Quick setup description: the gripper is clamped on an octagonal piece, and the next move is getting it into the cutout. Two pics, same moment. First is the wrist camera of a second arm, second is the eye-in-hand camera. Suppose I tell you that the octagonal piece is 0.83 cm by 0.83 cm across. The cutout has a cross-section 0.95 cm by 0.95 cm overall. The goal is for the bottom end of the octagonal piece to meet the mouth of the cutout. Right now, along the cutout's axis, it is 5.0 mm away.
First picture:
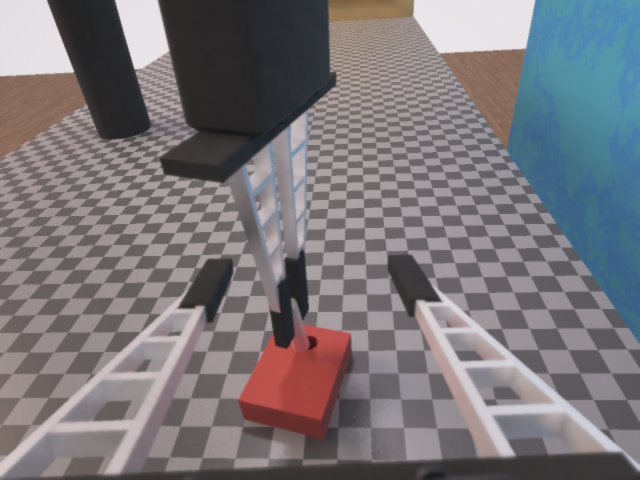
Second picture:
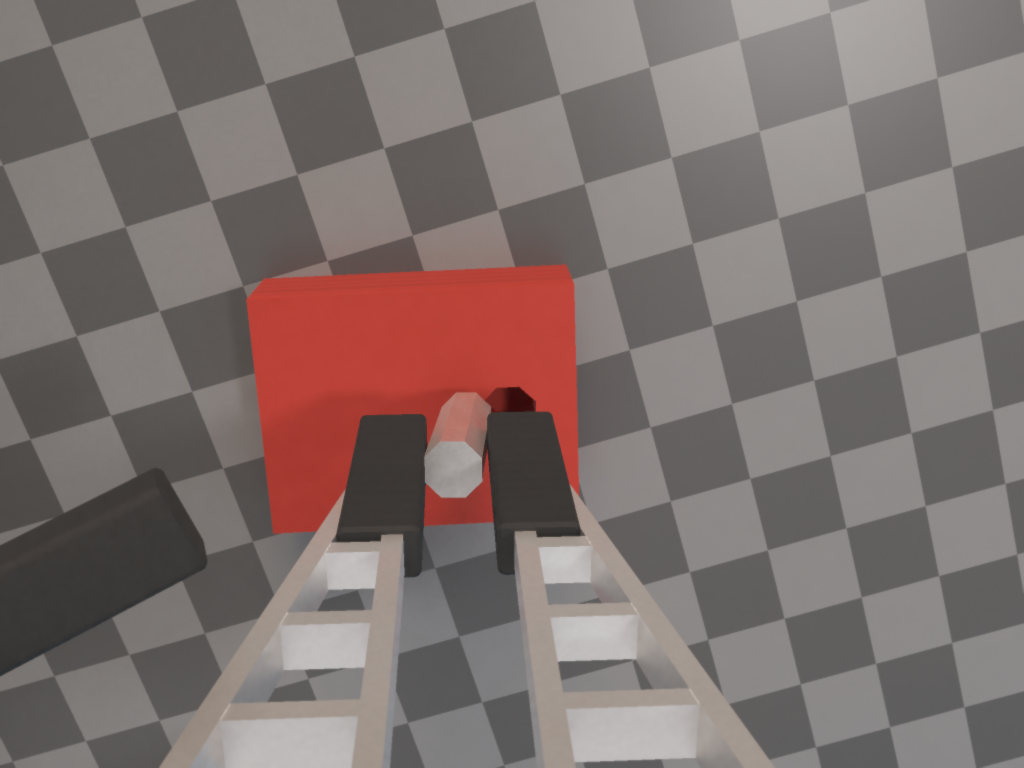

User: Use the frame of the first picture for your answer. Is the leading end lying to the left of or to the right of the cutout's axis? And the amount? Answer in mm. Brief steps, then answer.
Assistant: Leading end at (301, 345), cutout at (309, 342)
Gap along the axis ≈ 5.0 mm
Pushed straight in, it lands at (302, 352)
Its miss has a component of 8.3 px to the left
Scale that way ≈ 1.83 px/mm
Offset = 8.3 / 1.83 = 4.5 mm
So: 4.5 mm left

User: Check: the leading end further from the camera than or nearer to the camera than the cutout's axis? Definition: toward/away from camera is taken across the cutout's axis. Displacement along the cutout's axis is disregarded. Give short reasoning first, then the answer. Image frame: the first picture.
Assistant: The first picture: leading end at (301, 345), cutout at (309, 342)
The second picture: leading end at (466, 416), cutout at (508, 413)
Let g be the gap along the axis, d the offset away from the first picture's camera, and s the offset to the right in the first picture
s ≈ -4.5 mm
In the first picture it looks -1.2 mm out along the axis: 0.67 g + 0.75 d + 0.01 s = -1.2
In the second picture it looks -7.2 mm across the axis (right is positive): 0.93 d + 0.38 s = -7.2
Solving: g = 4.9 mm, d = -5.9 mm
So: Nearer

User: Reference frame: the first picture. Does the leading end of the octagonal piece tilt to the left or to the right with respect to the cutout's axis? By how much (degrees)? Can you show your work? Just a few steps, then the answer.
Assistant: Leading end at (301, 345)
10 mm back along its center line: (297, 333)
If it were straight, that would be at (299, 333)
The difference has a component of 2.2 px to the left
At about 1.93 px/mm, that's 2.2 / 1.93 = 1.1 mm
Its rear end leans asin(1.1 / 10) = 6° that way, so its leading end points to the right
So: 6° right
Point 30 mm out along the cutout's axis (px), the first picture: (304, 303)
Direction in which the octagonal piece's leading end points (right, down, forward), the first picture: [0.17, 0.78, 0.60]
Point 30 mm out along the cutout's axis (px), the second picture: (515, 478)
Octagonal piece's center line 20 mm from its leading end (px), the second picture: (458, 447)
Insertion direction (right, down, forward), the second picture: [-0.04, -0.30, 0.95]
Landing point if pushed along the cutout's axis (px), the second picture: (466, 407)

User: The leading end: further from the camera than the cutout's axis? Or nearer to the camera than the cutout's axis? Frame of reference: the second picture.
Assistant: Nearer

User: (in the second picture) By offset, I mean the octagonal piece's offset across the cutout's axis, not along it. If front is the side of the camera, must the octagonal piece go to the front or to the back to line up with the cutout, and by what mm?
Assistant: To the back, 1.5 mm.
